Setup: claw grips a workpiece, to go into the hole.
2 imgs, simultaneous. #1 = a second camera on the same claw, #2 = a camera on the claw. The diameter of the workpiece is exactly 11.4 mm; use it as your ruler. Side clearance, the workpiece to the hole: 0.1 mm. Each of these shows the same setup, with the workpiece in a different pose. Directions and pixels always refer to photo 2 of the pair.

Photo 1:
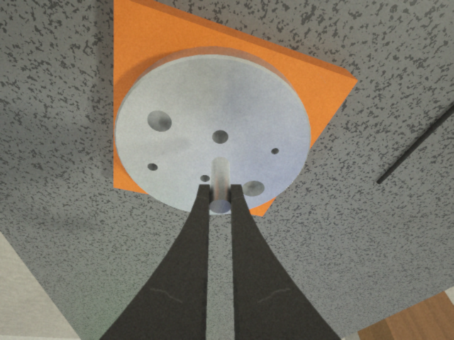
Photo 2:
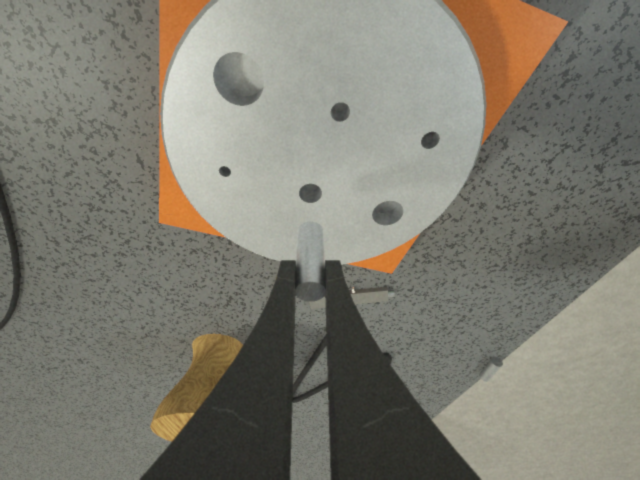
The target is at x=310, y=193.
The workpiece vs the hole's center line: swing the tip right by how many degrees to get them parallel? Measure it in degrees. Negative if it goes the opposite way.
0.0
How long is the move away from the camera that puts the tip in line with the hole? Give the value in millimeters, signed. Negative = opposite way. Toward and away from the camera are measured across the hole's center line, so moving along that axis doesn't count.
0.0
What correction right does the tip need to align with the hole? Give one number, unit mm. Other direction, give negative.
0.0
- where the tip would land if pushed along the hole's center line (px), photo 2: x=310, y=193

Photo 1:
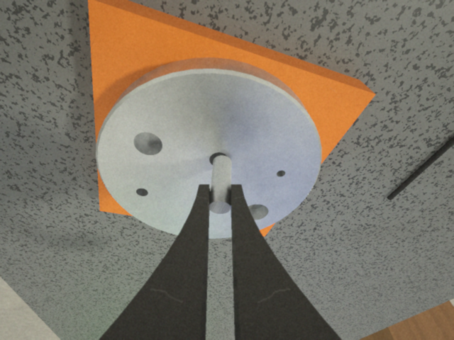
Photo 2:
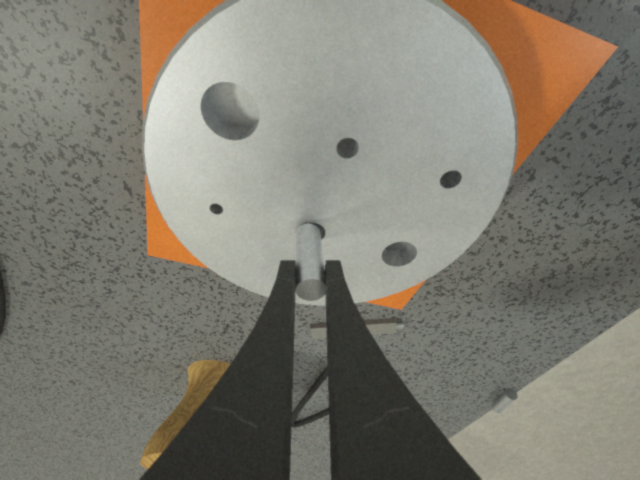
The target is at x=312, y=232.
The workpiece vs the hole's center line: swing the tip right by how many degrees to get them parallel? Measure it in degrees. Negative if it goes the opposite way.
3.8
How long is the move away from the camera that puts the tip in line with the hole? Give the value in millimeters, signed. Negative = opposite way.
0.6
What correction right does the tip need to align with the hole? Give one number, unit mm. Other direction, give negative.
2.1
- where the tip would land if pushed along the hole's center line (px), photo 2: x=307, y=231

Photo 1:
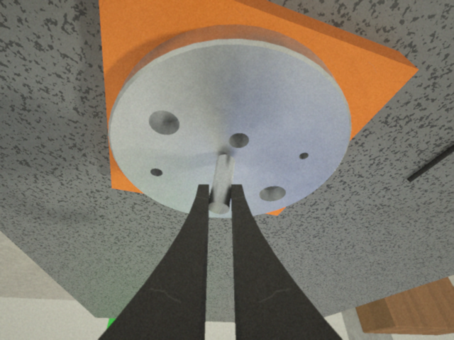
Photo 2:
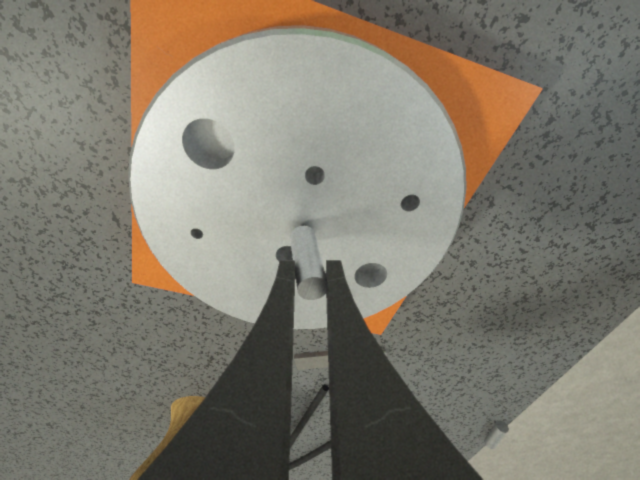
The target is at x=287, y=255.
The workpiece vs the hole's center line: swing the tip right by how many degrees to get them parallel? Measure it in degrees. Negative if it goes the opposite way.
7.3
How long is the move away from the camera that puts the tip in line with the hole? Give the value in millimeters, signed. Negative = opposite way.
13.9
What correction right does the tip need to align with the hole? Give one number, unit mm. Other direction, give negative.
-6.3
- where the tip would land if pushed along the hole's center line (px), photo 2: x=302, y=232

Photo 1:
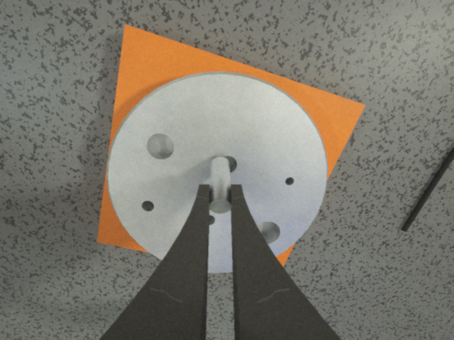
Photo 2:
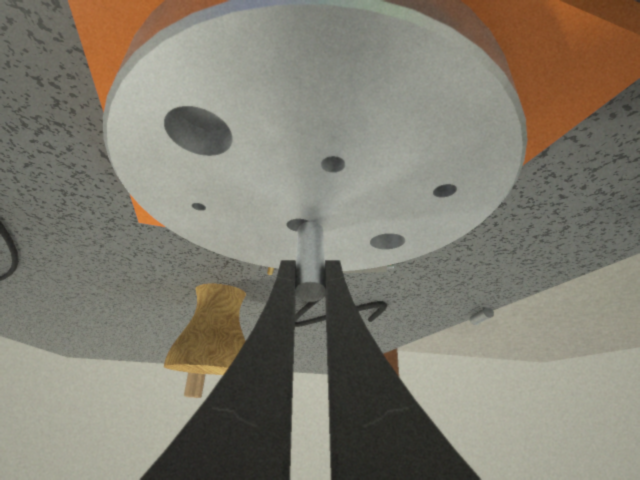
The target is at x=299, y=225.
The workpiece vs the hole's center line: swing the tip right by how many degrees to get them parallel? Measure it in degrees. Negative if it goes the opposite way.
1.4
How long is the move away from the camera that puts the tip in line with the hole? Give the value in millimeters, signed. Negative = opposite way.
-1.1
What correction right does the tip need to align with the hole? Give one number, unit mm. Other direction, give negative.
-4.9
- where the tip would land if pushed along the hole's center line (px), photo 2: x=310, y=227

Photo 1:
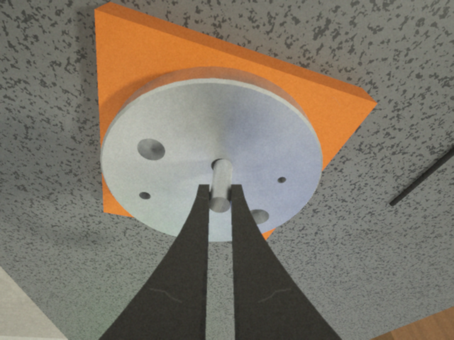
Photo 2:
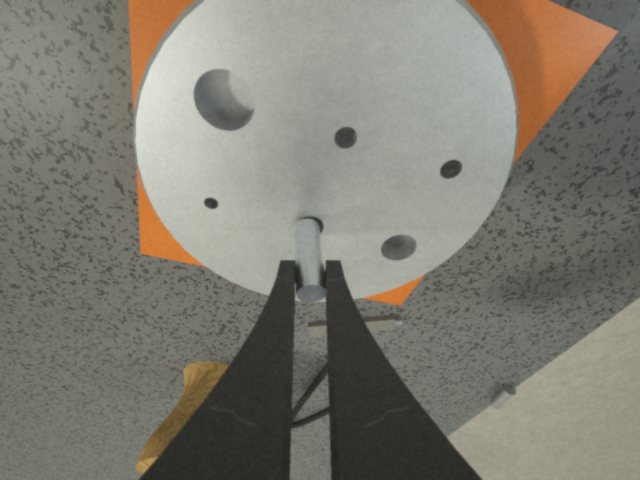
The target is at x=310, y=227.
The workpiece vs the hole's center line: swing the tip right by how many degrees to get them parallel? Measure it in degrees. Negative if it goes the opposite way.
4.0
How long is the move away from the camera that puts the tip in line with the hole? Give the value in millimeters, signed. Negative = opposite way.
0.0
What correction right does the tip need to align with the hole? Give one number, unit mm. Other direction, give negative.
1.8
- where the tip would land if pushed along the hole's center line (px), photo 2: x=306, y=226

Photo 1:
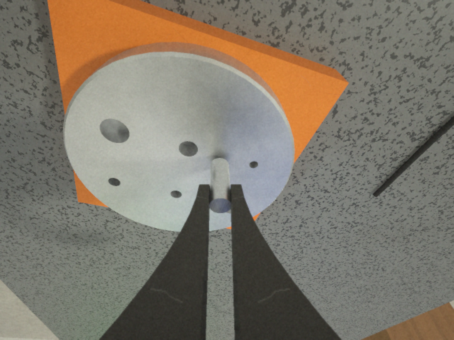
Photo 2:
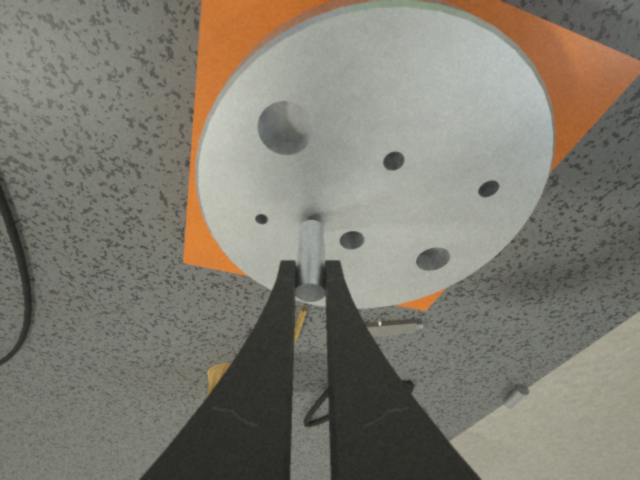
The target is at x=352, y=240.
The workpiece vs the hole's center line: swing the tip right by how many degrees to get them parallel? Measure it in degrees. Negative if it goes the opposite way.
-1.3
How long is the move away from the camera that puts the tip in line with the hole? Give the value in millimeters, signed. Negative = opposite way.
11.6
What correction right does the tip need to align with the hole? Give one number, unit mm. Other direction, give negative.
17.8
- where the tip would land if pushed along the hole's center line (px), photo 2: x=311, y=224
